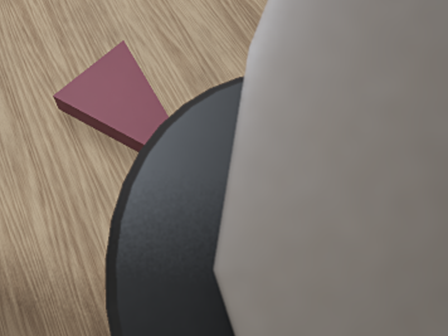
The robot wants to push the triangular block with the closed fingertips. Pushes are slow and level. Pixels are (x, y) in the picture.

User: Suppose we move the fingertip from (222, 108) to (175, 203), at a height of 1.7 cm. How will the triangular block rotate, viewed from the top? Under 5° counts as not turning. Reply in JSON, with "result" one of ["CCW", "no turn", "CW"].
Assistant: {"result": "CW"}

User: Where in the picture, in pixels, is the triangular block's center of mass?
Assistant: (124, 106)

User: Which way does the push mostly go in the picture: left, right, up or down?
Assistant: down
